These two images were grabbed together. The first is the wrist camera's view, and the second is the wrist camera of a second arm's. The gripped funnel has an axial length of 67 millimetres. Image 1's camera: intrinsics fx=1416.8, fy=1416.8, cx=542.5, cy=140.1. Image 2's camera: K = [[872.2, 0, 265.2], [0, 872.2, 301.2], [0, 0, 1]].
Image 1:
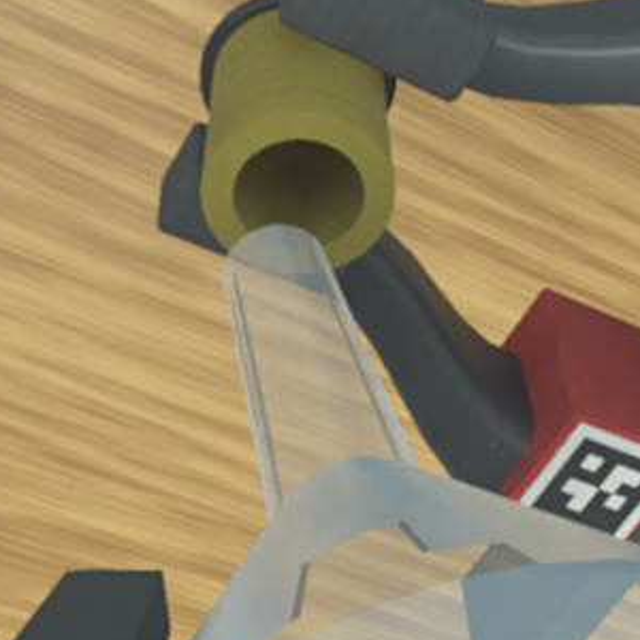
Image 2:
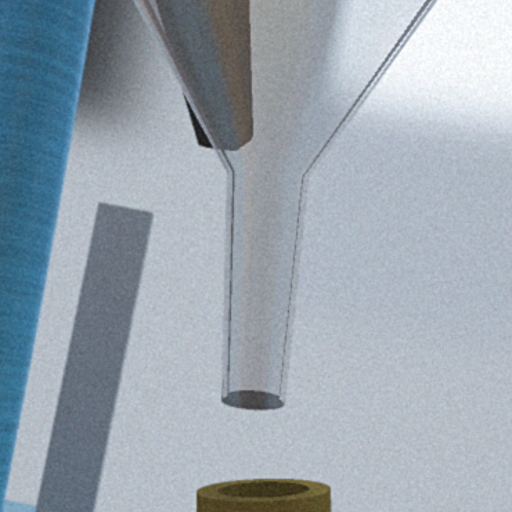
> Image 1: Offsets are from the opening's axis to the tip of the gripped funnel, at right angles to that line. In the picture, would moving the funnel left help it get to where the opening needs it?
No

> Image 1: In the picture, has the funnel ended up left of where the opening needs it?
Yes

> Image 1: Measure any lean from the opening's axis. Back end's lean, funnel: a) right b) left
a
